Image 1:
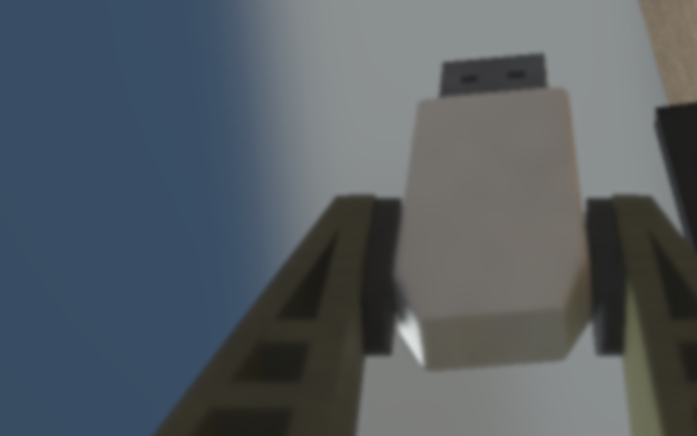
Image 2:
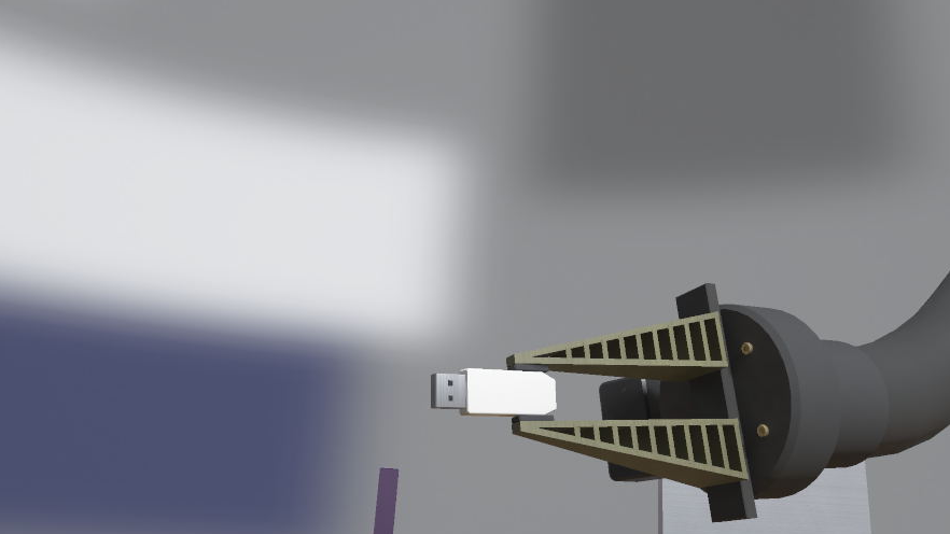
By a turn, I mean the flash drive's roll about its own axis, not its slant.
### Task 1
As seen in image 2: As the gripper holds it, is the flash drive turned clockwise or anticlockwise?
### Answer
clockwise
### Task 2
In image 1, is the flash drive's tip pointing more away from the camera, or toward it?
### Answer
away
